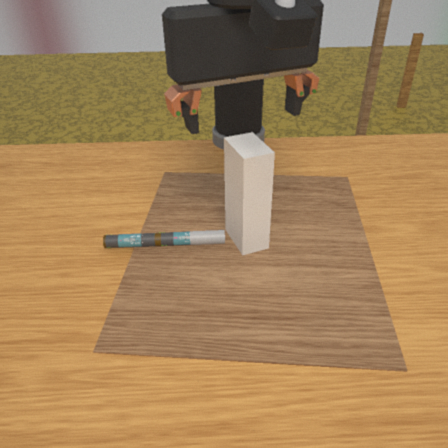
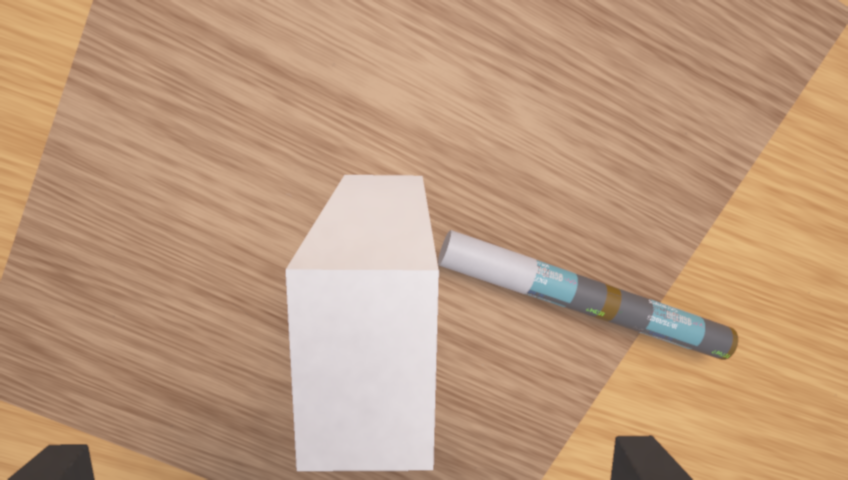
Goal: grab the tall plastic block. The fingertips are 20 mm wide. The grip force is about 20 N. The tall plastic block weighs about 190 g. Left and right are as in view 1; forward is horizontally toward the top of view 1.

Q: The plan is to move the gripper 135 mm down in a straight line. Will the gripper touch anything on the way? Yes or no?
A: Yes
